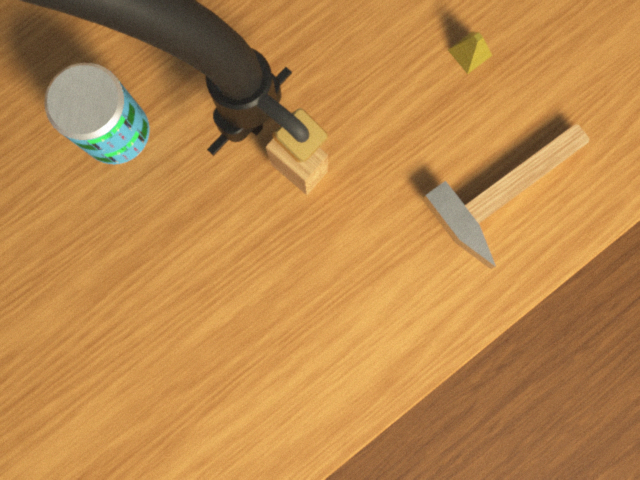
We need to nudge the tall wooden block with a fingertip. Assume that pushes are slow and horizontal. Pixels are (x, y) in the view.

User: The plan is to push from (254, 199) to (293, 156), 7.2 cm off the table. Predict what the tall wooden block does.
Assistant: It starts to tip over.
